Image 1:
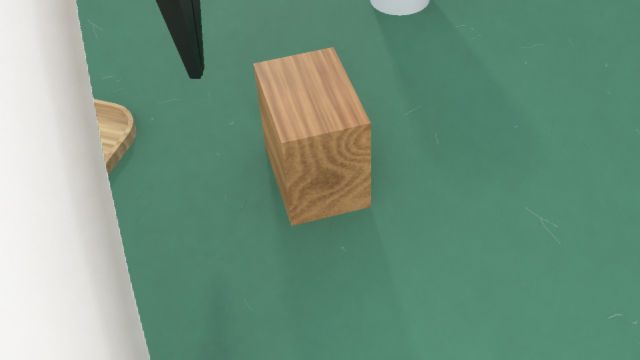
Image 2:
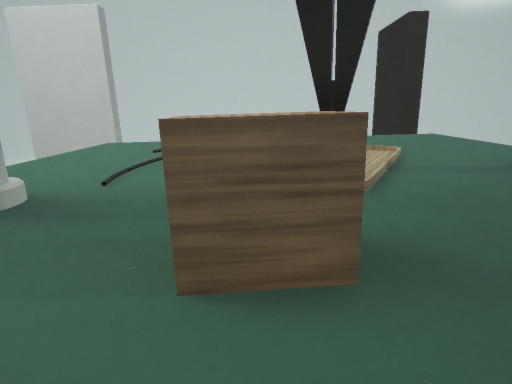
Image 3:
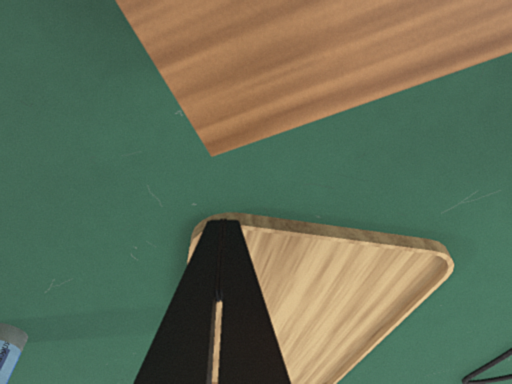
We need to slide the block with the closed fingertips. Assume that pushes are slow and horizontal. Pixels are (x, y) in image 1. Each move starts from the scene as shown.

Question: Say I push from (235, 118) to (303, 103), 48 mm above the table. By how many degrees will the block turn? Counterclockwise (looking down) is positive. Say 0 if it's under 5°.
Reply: -34

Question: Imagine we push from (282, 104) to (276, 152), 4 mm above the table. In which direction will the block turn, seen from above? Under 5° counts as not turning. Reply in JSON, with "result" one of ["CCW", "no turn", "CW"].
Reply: {"result": "CCW"}

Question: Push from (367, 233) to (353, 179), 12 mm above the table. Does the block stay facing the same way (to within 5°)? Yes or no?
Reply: No

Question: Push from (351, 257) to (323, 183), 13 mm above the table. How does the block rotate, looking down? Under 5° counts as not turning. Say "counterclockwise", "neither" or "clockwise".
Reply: neither

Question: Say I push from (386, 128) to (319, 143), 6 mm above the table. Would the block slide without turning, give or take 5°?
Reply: No
